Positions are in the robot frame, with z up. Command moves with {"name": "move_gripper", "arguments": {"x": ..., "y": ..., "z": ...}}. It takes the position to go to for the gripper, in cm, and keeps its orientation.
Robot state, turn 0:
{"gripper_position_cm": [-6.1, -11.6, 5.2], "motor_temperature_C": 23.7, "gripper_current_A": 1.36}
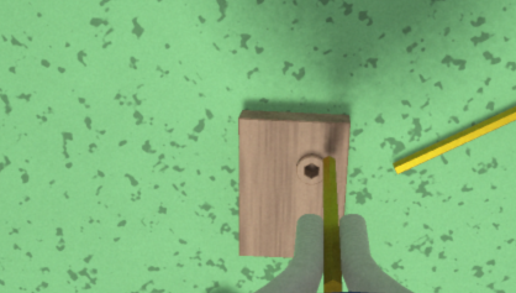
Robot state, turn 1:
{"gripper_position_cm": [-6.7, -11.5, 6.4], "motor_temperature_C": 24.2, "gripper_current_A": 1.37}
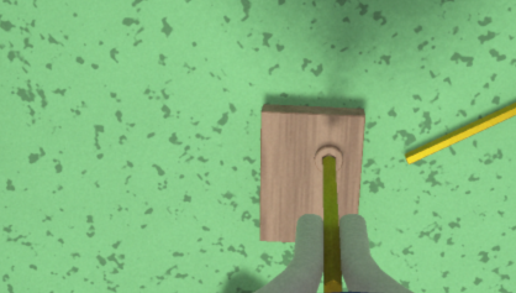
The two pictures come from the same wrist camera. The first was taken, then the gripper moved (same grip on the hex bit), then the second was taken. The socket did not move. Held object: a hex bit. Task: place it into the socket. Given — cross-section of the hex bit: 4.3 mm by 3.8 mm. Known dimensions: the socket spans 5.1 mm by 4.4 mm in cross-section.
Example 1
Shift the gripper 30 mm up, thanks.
{"name": "move_gripper", "arguments": {"x": -6.7, "y": -11.5, "z": 9.4}}
